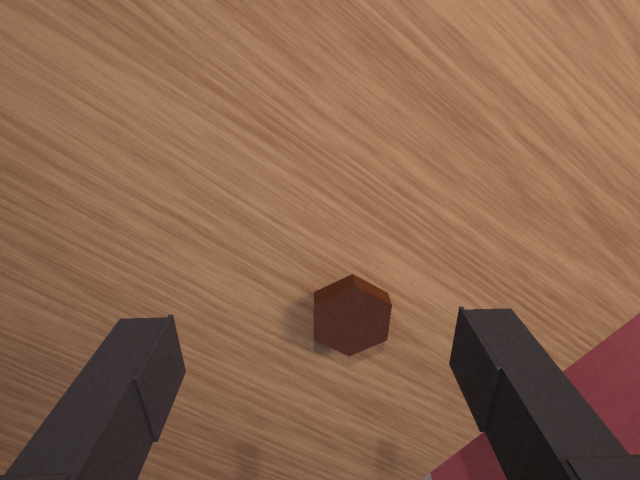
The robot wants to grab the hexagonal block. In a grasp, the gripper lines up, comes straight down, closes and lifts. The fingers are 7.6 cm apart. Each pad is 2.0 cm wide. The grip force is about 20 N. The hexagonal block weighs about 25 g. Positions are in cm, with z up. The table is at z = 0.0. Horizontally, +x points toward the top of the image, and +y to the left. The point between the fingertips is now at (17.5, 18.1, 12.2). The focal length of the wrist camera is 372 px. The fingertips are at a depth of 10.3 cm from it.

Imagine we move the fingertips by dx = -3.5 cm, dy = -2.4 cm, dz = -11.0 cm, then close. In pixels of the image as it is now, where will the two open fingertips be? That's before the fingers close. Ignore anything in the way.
(291, 261) and (420, 258)

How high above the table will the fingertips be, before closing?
1.2 cm

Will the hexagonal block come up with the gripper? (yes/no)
no
